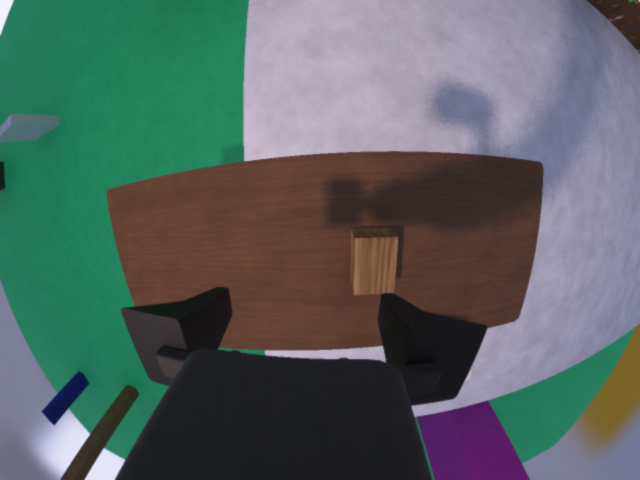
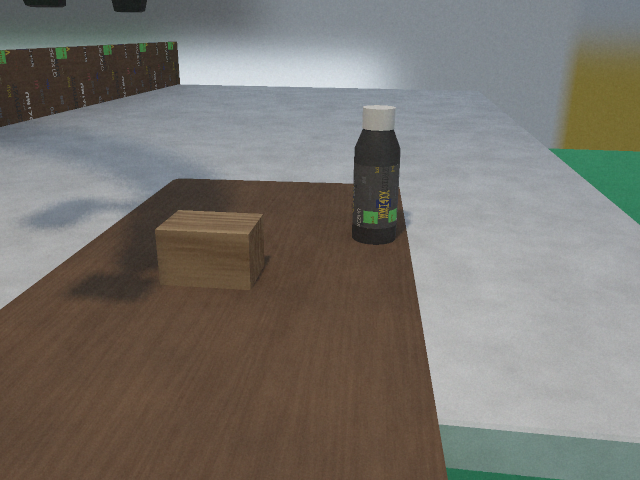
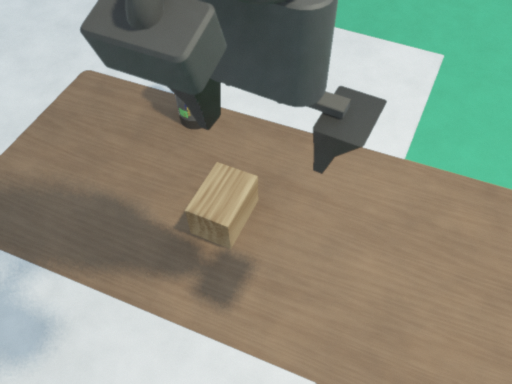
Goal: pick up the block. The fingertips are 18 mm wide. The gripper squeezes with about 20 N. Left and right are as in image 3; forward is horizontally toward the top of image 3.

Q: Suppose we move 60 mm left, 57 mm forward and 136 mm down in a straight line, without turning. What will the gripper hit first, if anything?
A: Nothing
